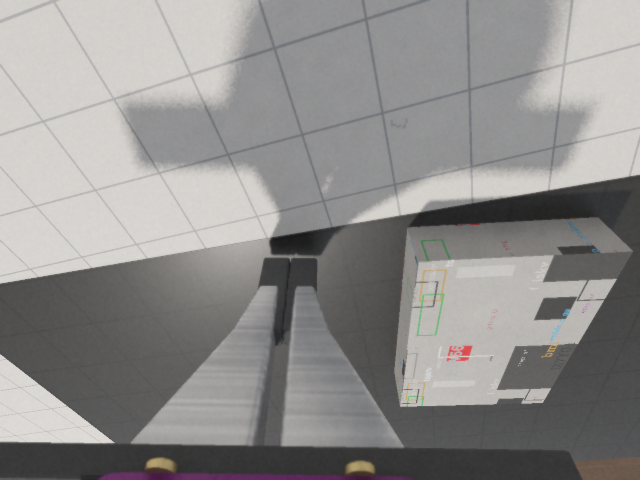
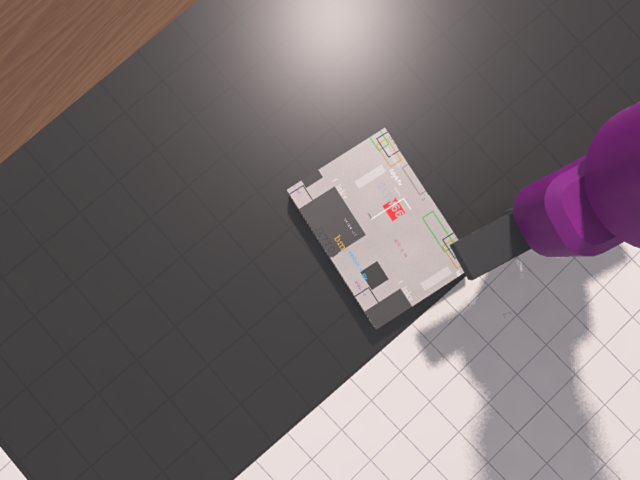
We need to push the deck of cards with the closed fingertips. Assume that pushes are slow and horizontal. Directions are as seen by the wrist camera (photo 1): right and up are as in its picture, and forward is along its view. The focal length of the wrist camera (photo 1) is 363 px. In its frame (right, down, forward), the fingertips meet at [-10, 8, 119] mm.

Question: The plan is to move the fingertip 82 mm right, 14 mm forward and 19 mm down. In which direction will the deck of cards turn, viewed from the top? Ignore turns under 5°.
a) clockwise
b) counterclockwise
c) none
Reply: a

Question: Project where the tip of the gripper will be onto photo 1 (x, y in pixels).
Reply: [517, 314]

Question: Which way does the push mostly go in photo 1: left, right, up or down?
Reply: right
